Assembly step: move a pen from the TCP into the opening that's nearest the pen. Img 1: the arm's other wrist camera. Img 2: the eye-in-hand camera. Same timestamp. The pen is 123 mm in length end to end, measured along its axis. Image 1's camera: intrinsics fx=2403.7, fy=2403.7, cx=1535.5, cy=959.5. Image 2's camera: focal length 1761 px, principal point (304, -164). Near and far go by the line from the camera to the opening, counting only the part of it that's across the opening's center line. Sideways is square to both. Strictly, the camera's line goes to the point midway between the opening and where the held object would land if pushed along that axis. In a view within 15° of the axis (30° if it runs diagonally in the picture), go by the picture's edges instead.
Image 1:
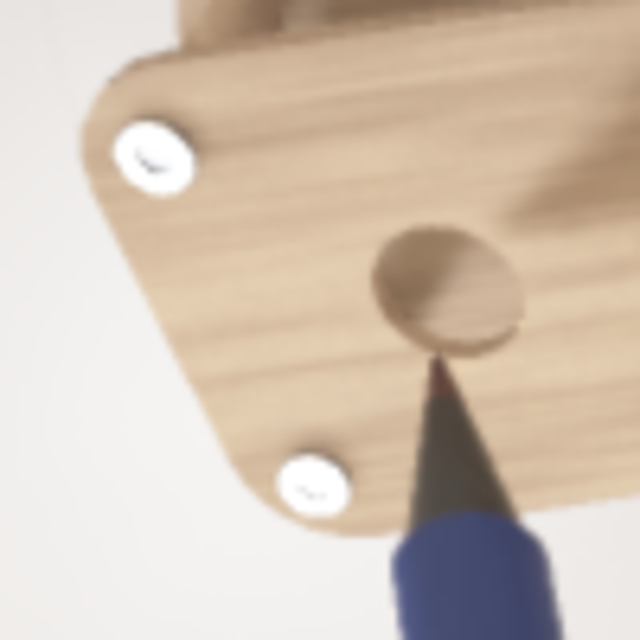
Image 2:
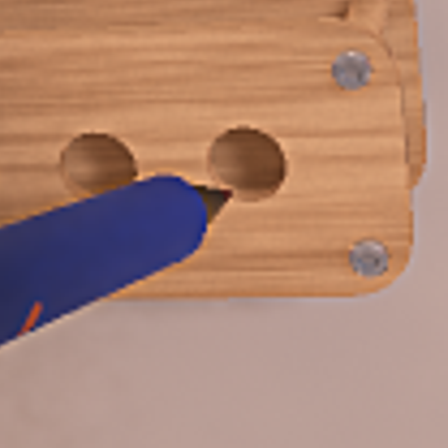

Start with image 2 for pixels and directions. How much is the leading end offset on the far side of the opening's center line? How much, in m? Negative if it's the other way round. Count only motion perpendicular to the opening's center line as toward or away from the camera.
0.000

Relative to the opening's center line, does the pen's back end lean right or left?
Left

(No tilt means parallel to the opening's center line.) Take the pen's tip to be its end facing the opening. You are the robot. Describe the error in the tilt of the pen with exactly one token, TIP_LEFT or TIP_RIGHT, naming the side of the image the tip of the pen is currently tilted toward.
TIP_RIGHT

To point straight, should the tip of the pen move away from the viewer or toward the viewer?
toward
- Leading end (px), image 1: (437, 361)
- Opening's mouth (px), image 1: (449, 293)
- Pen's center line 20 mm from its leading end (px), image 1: (473, 577)
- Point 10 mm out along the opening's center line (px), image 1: (423, 358)
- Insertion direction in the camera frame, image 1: [-0.16, -0.65, 0.74]
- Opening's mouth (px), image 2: (246, 165)
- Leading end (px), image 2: (228, 193)
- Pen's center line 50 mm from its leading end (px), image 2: (35, 271)
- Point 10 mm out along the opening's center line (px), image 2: (232, 201)
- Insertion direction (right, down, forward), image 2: [0.13, -0.25, 0.96]
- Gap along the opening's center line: 0.009 m
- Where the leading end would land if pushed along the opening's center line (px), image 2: (241, 160)
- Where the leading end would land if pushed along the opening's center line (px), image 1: (460, 300)
